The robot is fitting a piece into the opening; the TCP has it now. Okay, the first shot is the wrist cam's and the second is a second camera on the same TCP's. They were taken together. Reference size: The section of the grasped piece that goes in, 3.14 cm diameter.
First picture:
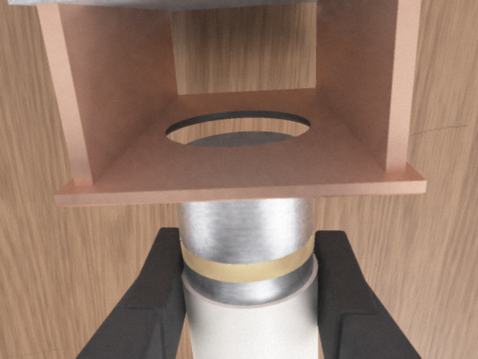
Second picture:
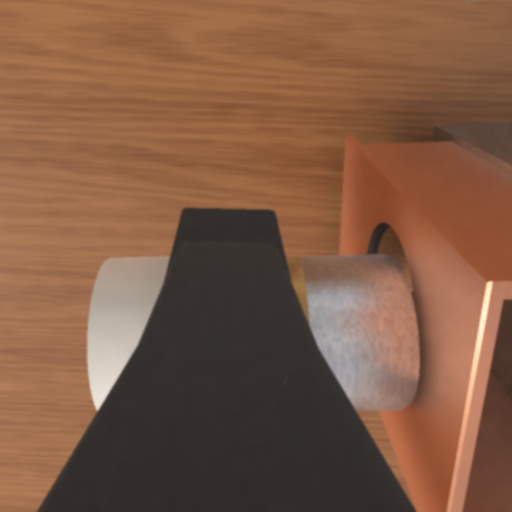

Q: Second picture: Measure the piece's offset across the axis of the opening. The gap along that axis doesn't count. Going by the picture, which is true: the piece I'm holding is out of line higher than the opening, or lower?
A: lower
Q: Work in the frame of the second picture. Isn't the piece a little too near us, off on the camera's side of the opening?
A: Yes
